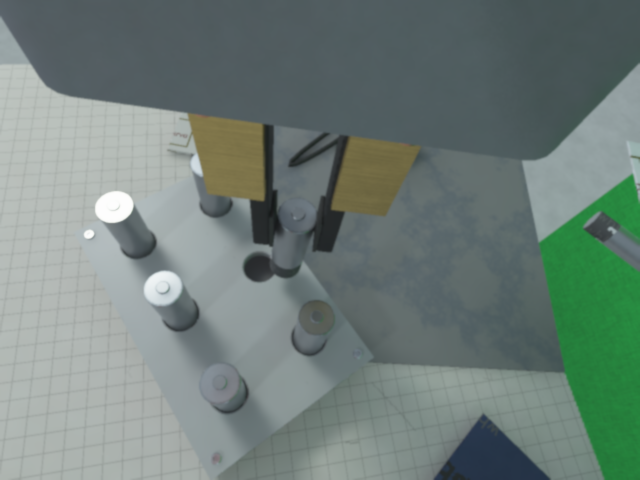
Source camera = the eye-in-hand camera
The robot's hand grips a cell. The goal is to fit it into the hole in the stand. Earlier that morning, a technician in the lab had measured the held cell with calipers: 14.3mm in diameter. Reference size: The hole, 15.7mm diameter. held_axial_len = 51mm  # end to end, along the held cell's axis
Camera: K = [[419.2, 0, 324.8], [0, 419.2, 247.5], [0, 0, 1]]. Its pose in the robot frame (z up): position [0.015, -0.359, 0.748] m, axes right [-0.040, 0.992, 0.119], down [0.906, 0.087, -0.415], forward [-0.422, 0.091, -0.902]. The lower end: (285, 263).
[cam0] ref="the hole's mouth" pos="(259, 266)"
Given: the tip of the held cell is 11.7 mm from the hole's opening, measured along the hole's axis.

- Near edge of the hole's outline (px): (259, 282)
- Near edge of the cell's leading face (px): (285, 278)
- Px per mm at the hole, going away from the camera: 1.9
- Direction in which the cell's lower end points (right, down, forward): [-0.18, 0.38, 0.91]
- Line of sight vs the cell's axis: 21°
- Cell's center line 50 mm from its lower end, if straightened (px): (290, 209)
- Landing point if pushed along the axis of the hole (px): (284, 273)

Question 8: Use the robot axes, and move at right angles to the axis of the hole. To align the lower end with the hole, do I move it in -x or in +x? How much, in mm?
-x, 2.2 mm

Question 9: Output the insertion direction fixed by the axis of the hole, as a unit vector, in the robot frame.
[0.00, 0.00, -1.00]

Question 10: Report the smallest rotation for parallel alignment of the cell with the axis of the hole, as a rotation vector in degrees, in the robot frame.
[3, -2, 0]

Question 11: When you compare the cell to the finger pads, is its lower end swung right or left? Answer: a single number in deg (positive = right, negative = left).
-3

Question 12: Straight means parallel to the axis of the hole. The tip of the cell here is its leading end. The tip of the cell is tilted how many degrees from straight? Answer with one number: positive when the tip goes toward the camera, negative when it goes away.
-2°

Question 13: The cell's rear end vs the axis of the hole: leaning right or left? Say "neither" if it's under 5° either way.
neither

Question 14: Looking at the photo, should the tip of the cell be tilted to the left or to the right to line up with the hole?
To the right.

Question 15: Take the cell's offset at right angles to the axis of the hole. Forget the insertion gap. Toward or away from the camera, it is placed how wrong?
Too much toward the camera
